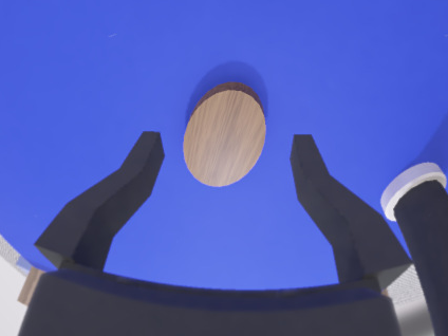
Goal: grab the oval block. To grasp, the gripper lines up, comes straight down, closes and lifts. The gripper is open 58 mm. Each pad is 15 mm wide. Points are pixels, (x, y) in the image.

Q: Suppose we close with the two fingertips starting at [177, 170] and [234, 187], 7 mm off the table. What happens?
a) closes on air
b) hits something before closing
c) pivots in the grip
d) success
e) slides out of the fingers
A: e
